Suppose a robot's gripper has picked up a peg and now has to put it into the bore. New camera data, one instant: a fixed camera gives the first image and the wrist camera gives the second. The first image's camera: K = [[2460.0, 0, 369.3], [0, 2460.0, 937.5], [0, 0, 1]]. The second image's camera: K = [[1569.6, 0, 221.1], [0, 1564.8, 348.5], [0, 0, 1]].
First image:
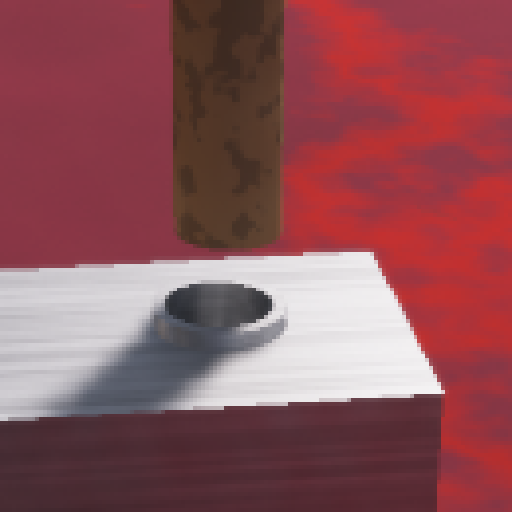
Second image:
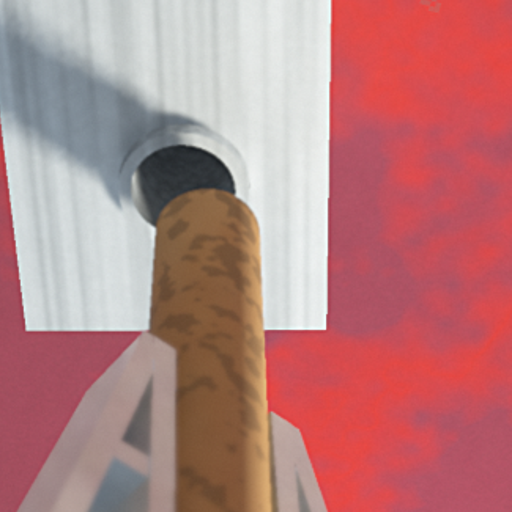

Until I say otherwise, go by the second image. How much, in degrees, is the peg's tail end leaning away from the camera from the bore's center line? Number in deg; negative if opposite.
0
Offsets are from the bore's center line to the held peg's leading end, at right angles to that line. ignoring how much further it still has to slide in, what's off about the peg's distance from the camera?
it's too far
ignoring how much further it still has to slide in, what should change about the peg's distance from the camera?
make it closer
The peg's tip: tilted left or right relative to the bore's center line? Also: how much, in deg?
2° left
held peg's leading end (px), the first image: (227, 230)
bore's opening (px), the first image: (218, 304)
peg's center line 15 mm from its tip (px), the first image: (228, 73)
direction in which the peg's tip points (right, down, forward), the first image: [-0.04, 0.80, 0.60]
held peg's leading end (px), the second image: (207, 234)
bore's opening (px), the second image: (183, 191)
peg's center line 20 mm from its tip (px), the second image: (205, 354)
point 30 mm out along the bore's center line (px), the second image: (164, 366)
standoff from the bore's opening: 6 mm
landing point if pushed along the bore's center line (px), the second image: (210, 202)
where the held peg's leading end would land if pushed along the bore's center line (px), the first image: (227, 291)
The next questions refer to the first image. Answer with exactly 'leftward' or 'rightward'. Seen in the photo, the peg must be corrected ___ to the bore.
leftward
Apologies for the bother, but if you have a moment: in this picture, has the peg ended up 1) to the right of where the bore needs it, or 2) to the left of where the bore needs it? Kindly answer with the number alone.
1
